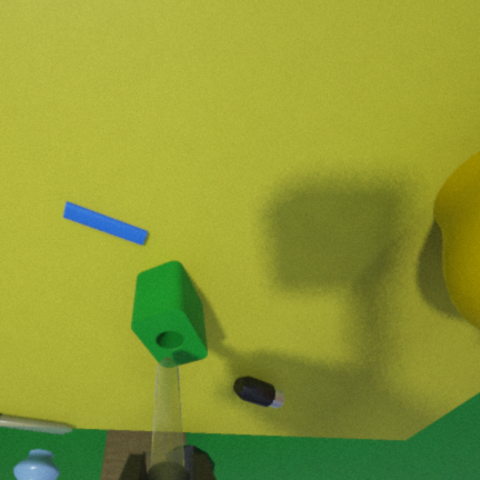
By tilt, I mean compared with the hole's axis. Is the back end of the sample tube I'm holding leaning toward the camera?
Yes.
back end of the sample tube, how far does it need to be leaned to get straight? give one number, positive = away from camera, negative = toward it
+21.9°
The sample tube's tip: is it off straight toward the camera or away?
Away, by 21.9°.
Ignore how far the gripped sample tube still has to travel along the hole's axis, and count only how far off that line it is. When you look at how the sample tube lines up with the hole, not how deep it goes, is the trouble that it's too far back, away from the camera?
Yes
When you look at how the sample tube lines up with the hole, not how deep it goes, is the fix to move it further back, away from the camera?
No
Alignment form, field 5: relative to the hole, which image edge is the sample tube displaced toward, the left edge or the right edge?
Left edge
